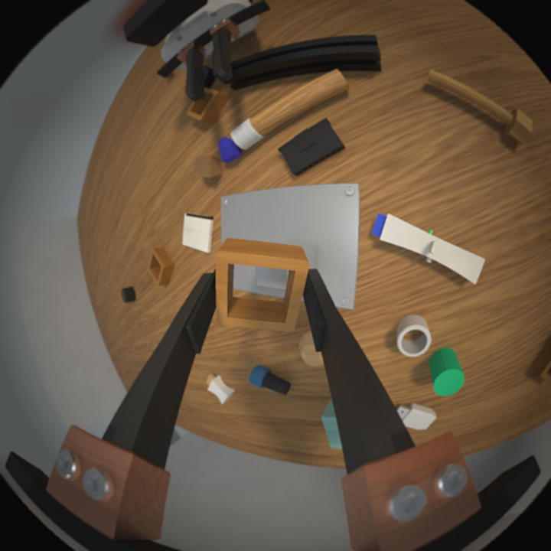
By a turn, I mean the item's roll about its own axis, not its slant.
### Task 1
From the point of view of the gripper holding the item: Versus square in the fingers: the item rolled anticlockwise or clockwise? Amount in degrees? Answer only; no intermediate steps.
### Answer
clockwise, 9°
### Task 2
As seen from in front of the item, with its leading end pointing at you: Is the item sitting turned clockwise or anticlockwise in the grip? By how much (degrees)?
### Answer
anticlockwise, 9°
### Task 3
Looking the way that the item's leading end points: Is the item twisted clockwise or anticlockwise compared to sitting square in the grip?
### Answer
clockwise
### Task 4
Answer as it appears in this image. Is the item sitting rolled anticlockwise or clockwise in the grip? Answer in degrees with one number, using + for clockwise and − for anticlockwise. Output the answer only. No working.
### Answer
+9
